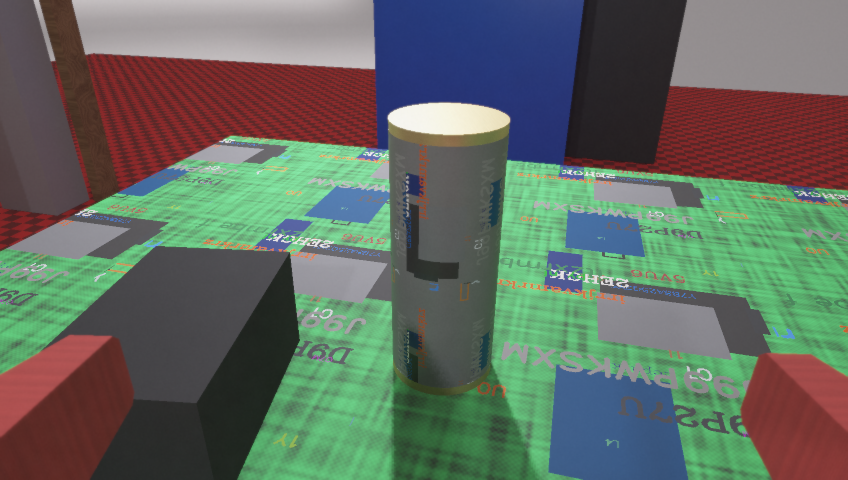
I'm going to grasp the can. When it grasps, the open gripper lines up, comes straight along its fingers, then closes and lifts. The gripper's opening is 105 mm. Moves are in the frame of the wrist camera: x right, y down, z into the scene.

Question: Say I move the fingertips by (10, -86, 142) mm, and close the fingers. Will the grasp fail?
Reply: Yes

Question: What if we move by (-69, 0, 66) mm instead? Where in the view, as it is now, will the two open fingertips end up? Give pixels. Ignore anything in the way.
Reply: (9, 314) and (371, 323)

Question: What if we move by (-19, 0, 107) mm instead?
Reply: (231, 299) and (523, 306)

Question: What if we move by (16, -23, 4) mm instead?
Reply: (226, 234) and (824, 247)

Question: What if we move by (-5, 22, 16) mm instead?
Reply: (142, 456) and (673, 472)

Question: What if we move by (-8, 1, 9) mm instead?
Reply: (111, 362) and (679, 377)

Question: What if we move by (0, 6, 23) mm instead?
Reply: (181, 368) and (683, 382)
